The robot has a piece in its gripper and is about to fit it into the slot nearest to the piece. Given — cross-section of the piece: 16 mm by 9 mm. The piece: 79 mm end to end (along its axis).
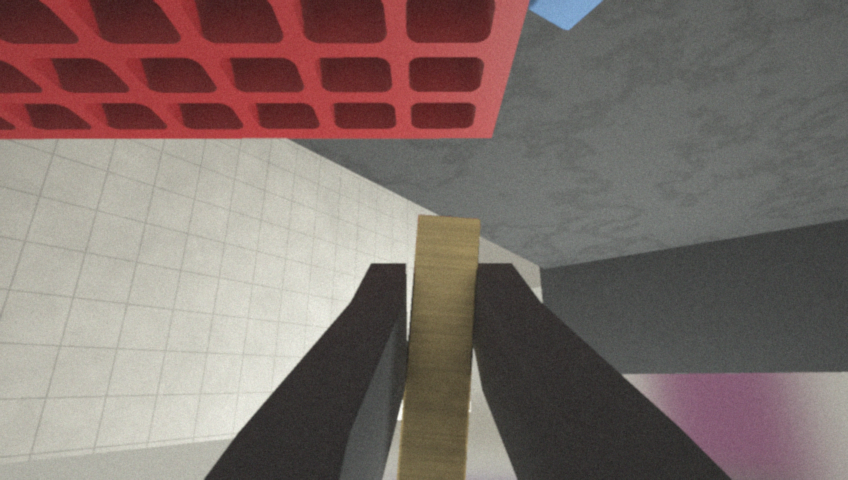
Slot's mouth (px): (445, 75)
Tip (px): (448, 220)
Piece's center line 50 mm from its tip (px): (434, 420)
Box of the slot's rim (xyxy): [407, 56, 486, 92]
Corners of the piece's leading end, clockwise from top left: (417, 214), (481, 218), (476, 225), (418, 221)
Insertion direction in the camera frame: [0.00, -0.95, 0.32]
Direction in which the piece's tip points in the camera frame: [0.08, -0.99, 0.15]
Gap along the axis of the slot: 45.0 mm
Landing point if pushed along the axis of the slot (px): (445, 78)

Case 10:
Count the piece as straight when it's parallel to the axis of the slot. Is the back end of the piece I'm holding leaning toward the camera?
No.

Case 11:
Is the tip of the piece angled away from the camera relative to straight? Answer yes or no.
no

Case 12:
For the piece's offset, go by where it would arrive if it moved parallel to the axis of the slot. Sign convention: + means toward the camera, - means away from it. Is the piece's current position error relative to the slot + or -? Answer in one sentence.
The error is -.

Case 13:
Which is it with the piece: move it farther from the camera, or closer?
Move it closer to the camera, 1.4 mm.

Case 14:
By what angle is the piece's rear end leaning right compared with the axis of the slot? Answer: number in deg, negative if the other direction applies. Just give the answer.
-5

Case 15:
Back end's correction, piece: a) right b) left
a

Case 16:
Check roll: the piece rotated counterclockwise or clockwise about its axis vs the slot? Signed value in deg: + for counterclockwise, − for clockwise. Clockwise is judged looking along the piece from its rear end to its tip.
0

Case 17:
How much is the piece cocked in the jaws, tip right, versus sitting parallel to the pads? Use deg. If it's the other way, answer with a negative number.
5
